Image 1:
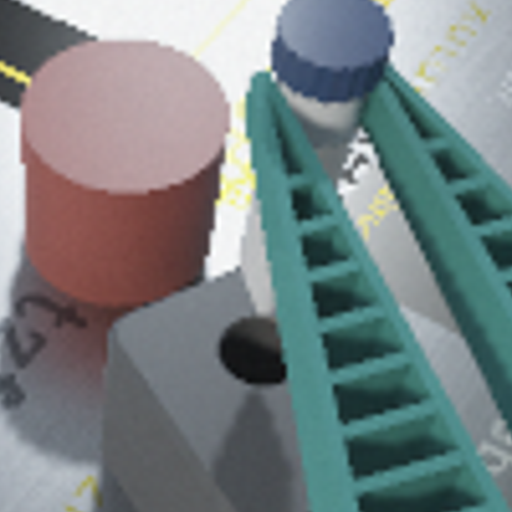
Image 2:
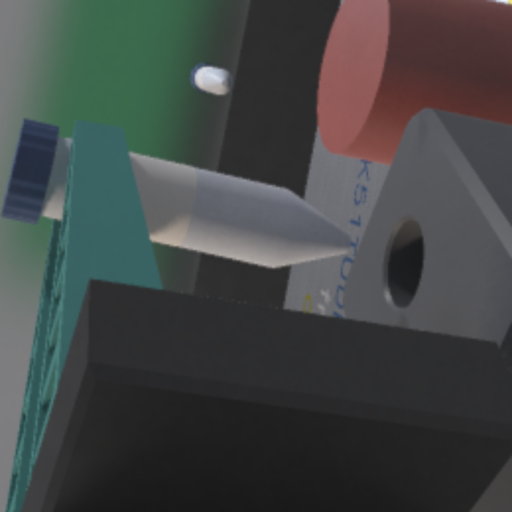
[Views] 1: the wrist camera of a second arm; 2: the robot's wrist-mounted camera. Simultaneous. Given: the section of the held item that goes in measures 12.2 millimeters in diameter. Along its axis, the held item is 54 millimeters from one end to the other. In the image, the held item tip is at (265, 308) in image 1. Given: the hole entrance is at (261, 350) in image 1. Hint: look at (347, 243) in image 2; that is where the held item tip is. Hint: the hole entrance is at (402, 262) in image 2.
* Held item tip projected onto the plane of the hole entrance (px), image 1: (257, 342)
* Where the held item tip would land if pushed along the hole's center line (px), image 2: (400, 254)
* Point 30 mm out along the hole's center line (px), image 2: (215, 224)

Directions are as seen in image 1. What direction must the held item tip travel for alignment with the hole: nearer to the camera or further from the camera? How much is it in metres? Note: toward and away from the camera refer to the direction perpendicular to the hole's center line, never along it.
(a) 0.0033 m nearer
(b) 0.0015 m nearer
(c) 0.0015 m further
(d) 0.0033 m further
b

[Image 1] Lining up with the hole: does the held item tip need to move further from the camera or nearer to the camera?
Nearer

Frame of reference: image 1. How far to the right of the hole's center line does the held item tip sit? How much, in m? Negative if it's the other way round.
-0.0009
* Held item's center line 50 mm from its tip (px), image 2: (34, 172)

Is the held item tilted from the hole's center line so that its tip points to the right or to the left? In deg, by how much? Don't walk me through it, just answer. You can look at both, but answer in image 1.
Left, 1°

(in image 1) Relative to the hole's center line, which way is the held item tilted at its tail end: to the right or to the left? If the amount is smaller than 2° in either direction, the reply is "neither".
neither
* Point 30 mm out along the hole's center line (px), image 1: (290, 221)

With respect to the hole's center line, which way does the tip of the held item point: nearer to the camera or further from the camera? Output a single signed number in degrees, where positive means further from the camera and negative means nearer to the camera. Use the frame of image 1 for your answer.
-1
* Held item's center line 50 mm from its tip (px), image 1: (330, 49)

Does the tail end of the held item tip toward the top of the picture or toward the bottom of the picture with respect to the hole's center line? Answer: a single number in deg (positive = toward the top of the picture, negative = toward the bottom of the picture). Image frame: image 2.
+1

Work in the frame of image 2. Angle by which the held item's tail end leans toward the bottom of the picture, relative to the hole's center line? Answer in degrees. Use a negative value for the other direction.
-1
